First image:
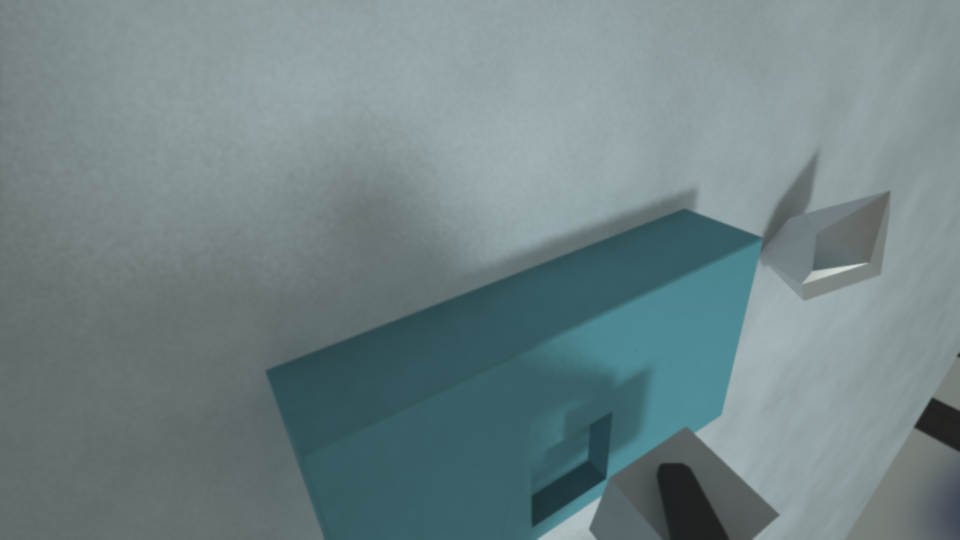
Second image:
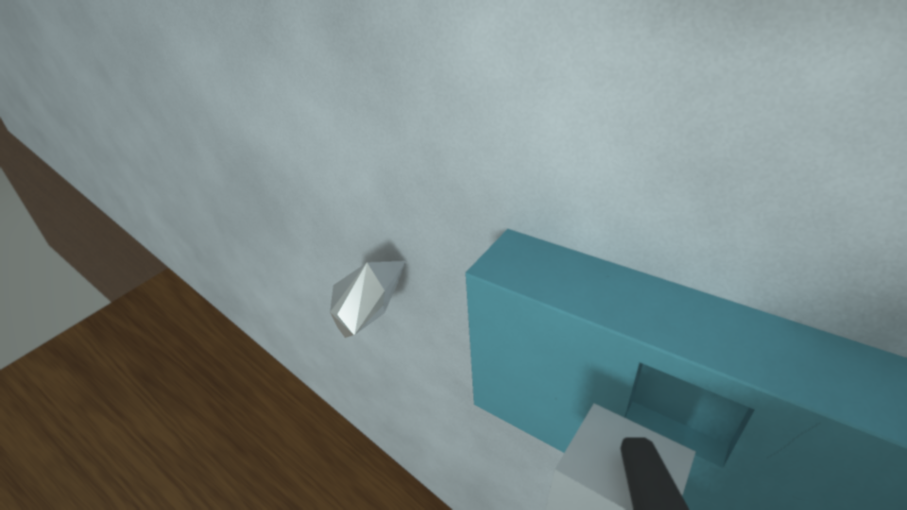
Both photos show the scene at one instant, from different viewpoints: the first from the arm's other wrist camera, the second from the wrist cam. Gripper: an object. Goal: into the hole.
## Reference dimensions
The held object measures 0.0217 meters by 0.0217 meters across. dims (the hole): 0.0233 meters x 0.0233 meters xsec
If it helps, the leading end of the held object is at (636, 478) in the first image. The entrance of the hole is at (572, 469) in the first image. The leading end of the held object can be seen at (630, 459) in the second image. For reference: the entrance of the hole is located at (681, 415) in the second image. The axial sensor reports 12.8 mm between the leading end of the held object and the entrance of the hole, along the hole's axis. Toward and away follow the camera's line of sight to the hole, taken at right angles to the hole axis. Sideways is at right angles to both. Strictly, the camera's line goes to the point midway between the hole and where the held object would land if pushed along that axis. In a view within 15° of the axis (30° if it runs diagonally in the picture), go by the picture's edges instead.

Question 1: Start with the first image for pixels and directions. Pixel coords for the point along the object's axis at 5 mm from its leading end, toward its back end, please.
(654, 498)

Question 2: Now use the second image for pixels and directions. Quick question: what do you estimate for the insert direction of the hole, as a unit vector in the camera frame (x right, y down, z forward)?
[0.56, -0.54, 0.62]

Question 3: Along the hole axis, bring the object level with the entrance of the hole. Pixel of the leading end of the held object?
(648, 417)

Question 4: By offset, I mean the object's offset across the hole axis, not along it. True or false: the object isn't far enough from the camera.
False

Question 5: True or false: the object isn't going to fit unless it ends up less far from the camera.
True

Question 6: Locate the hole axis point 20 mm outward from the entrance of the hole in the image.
(655, 489)

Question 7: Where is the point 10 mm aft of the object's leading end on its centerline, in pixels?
(616, 492)

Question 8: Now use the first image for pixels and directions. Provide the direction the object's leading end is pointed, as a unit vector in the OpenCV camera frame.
[-0.54, -0.56, 0.63]

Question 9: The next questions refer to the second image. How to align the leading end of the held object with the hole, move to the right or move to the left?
Right

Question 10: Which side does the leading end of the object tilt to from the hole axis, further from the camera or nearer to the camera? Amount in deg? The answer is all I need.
Further, 11°

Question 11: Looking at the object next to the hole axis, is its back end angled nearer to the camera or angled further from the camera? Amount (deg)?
Nearer, 11°

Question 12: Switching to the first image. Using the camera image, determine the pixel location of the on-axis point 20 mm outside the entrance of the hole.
(638, 538)

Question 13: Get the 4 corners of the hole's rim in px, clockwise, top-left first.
(530, 459), (612, 411), (606, 478), (531, 528)

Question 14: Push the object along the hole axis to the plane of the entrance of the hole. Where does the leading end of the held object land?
(594, 439)

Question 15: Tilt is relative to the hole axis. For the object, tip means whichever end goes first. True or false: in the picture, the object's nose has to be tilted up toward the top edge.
False

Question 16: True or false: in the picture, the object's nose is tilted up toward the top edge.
True
